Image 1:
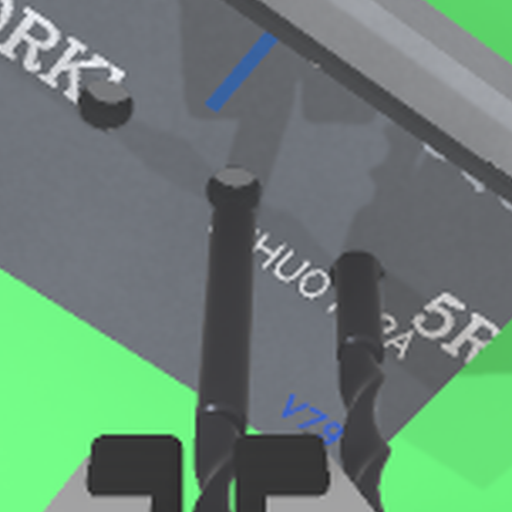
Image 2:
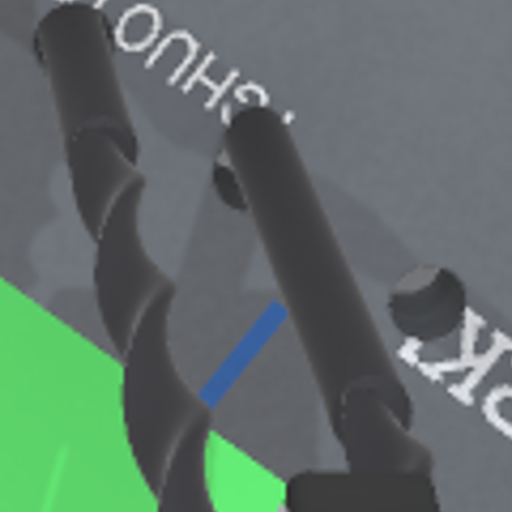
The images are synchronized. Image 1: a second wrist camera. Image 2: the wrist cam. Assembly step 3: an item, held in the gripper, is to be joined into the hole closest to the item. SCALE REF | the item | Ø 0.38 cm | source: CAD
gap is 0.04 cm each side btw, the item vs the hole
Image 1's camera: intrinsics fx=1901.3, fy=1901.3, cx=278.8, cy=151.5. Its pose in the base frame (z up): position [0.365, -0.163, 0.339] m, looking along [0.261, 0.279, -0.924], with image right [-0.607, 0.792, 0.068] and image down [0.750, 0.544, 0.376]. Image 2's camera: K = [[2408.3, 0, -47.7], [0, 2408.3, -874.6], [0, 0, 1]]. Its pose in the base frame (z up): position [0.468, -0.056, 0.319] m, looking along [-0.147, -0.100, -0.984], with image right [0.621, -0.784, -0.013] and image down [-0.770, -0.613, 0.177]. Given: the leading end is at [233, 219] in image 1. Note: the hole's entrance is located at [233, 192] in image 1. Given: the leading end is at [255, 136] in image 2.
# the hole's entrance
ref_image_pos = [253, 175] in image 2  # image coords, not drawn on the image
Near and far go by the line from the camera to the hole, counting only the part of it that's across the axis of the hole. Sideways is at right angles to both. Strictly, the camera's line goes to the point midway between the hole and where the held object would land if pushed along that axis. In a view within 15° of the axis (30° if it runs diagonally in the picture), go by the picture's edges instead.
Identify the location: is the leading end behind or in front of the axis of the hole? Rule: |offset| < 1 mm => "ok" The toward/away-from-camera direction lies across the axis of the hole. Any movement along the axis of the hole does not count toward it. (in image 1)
Behind
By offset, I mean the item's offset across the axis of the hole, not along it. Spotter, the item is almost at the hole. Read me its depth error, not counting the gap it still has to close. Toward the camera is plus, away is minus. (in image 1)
-2 mm
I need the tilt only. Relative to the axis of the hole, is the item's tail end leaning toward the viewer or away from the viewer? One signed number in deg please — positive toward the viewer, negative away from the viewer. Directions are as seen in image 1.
-2
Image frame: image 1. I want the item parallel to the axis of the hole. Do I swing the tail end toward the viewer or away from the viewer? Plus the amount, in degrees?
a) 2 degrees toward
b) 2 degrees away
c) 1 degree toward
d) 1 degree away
a
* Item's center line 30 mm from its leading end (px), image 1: [220, 444]
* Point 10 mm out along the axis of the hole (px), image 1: [230, 253]
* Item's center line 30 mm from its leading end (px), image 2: [383, 444]
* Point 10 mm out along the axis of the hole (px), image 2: [288, 272]
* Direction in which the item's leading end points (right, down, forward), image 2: [-0.07, -0.04, 1.00]
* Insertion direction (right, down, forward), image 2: [-0.07, -0.08, 0.99]
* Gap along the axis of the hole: 0 mm
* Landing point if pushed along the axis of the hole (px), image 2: [255, 134]
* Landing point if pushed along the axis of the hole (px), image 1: [233, 218]
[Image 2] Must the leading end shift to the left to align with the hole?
Yes
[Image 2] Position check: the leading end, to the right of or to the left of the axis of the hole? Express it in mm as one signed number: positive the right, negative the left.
+1
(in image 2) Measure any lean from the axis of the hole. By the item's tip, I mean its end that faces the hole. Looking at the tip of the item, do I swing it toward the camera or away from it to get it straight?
Toward
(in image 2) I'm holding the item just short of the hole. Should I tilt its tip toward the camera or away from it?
Toward the camera.
